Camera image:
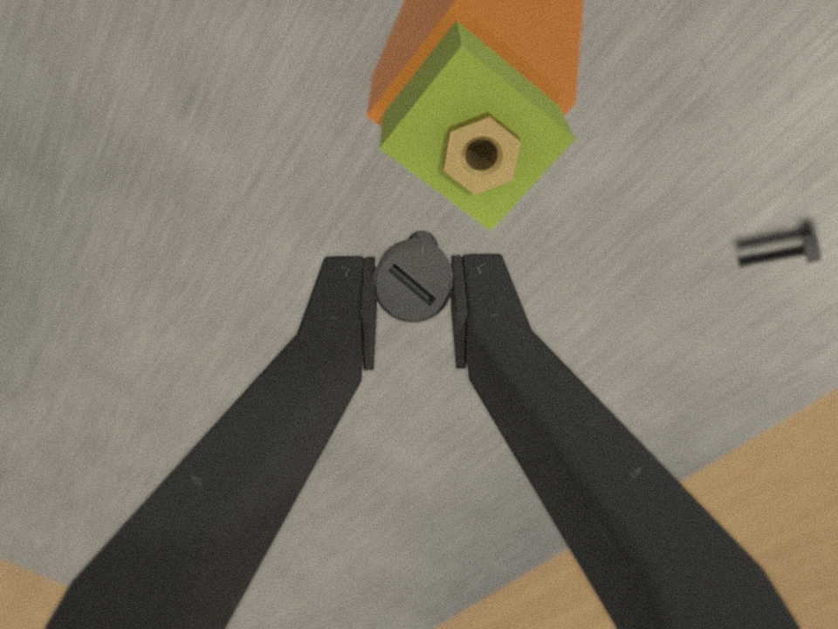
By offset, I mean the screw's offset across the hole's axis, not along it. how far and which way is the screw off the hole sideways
13.5 mm left
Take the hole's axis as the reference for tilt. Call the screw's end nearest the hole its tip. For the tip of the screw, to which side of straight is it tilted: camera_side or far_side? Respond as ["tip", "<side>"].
["tip", "far_side"]
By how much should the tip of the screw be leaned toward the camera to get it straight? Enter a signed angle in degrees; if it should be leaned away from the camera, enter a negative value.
17°
